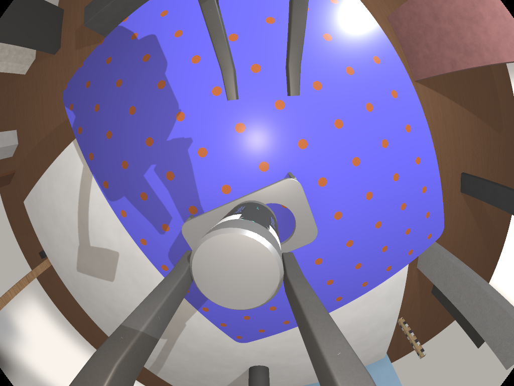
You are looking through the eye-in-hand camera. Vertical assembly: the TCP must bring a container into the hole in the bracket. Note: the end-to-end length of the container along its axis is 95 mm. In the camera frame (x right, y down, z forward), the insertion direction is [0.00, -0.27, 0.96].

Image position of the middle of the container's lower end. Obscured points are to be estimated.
(252, 224)
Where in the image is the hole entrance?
(271, 226)
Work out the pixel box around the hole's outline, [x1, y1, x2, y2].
[247, 203, 295, 247]
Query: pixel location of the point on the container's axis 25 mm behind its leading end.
(249, 232)
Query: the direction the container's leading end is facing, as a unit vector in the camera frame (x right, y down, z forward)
[0.07, -0.10, 0.99]
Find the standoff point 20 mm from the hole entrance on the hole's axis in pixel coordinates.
(273, 236)
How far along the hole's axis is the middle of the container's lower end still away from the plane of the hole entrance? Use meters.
0.0050 m
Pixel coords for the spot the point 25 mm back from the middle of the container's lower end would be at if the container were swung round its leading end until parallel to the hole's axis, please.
(251, 237)
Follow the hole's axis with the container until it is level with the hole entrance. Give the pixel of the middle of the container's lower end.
(252, 222)
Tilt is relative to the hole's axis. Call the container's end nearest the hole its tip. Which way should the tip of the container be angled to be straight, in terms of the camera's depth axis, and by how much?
Toward the camera, 10°
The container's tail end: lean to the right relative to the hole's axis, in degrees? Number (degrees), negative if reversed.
-3
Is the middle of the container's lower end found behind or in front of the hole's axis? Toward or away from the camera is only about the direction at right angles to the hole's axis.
in front
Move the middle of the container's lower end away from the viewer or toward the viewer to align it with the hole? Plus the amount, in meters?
0.0053 m away
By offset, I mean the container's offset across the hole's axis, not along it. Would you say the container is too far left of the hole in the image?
Yes
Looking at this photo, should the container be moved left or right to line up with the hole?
It should be moved right.
